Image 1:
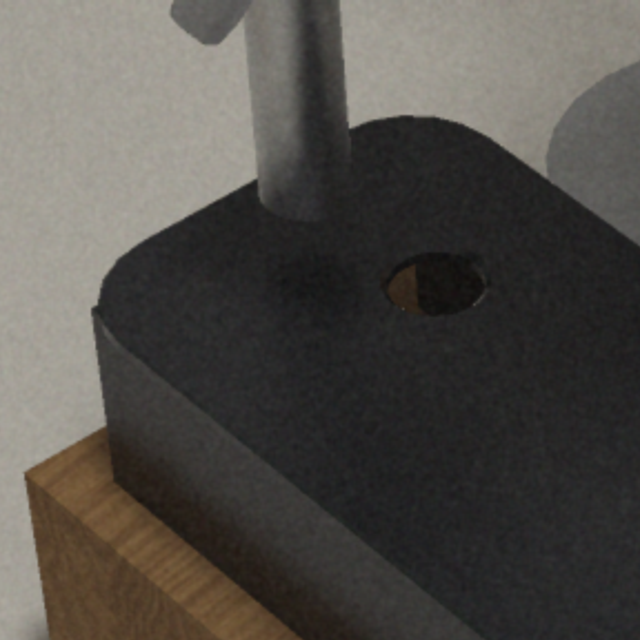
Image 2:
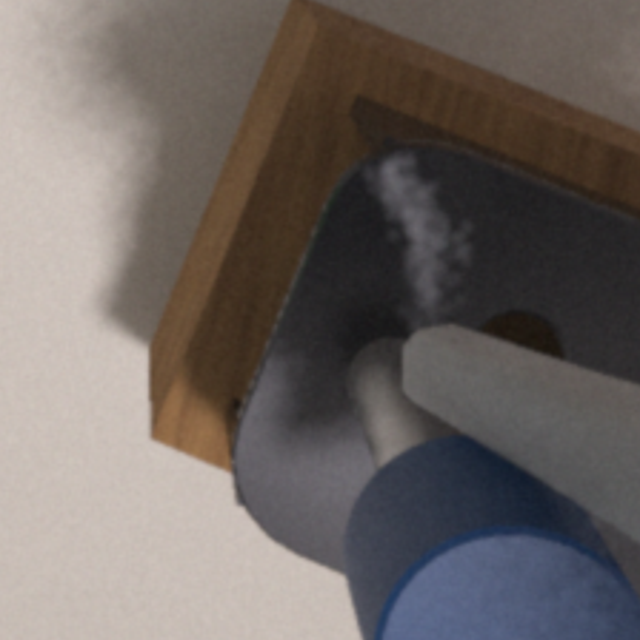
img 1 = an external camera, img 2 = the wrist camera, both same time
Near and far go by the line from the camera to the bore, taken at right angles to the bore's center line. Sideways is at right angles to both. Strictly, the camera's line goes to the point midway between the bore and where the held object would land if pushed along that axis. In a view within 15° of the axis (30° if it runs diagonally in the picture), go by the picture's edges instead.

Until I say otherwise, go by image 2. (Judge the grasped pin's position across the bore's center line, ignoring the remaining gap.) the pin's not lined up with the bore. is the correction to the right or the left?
to the right
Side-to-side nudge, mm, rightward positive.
13.0 mm
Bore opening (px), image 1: [435, 279]
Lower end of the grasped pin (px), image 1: [306, 190]
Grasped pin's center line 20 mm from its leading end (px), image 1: [293, 33]
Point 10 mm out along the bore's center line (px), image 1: [431, 203]
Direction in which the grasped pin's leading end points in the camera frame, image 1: [0.00, 0.66, 0.75]
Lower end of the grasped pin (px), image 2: [393, 382]
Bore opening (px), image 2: [518, 361]
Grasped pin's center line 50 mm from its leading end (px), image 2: [500, 630]
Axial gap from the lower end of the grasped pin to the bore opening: 6.7 mm
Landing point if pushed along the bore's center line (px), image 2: [383, 360]
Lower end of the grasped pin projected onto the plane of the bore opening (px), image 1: [310, 240]
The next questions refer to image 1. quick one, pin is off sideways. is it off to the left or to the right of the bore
to the left
